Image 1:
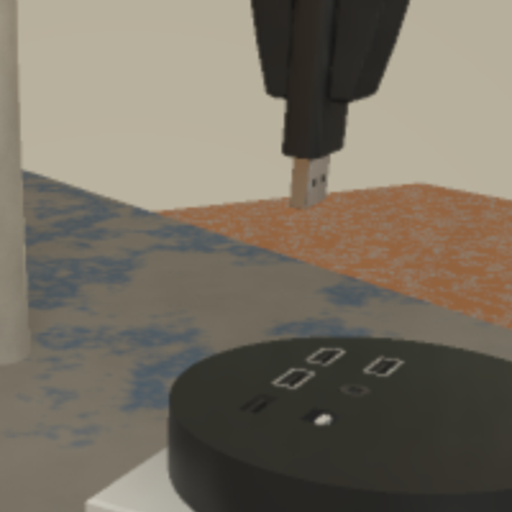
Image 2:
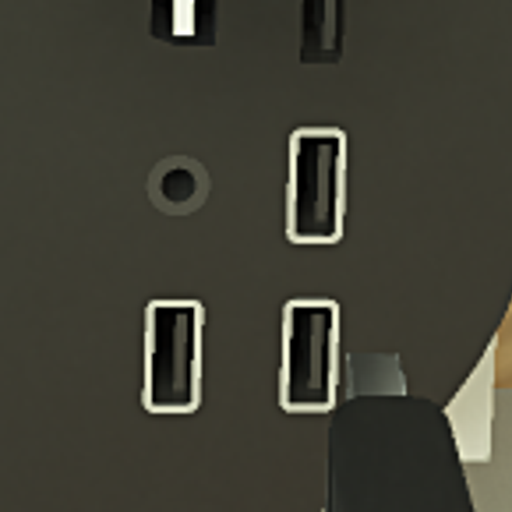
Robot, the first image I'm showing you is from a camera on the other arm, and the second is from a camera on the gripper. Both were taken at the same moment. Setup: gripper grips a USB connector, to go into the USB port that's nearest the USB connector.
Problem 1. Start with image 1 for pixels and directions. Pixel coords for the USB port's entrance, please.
(294, 378)

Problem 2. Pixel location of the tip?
(307, 203)

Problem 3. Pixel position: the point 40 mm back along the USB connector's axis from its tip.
(326, 20)

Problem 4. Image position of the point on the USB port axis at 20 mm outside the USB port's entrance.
(299, 303)

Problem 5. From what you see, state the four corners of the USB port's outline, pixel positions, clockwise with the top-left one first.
(275, 383), (295, 369), (312, 373), (293, 386)

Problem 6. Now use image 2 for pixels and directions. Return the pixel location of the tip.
(370, 419)

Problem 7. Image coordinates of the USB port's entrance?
(316, 186)

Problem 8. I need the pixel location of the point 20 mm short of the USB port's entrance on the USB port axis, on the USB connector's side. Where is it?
(336, 272)

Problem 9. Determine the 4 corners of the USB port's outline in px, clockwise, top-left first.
(298, 135), (338, 136), (334, 235), (294, 235)

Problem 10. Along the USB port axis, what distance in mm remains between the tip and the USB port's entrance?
44.8 mm

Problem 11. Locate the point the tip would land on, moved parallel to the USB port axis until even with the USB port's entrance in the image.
(316, 185)

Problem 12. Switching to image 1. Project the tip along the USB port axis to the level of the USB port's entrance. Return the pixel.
(294, 378)

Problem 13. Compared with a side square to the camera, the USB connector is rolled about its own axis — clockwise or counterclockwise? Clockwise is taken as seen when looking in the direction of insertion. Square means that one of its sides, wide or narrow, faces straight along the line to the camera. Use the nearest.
Clockwise

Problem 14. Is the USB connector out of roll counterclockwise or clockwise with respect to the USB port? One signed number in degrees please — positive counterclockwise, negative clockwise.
-0.4

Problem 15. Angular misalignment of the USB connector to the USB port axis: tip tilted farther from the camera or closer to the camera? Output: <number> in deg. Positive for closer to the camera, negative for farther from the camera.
-3.6
